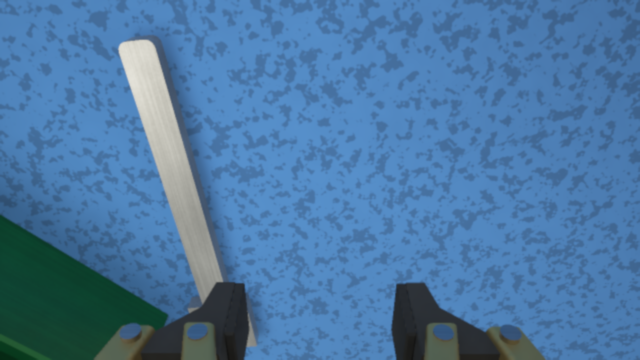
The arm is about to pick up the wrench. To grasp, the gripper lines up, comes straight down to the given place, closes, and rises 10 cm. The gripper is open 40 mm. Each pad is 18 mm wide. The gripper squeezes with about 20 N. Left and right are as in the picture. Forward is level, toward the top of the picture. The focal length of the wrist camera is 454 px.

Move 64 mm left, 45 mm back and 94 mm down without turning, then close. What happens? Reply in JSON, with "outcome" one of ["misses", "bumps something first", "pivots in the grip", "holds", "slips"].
{"outcome": "holds"}

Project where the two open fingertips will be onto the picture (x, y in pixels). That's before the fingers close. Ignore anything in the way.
(155, 233) and (234, 234)
